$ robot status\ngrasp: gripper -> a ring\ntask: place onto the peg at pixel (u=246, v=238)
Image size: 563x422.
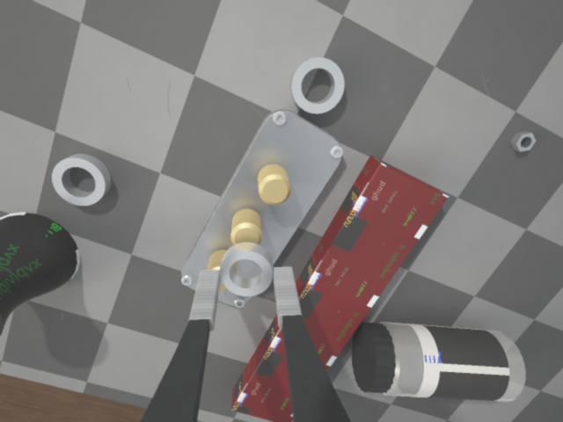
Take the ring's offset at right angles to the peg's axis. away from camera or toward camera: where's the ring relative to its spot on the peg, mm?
away from camera, 13 mm

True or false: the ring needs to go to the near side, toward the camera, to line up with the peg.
True
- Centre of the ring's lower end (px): [247, 264]
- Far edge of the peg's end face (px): [246, 249]
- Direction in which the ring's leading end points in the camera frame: [0.03, -0.38, 0.93]
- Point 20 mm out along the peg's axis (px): [246, 259]
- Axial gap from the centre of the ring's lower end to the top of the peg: 3 mm
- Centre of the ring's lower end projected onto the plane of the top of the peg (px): [247, 261]
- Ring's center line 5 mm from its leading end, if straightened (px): [247, 270]
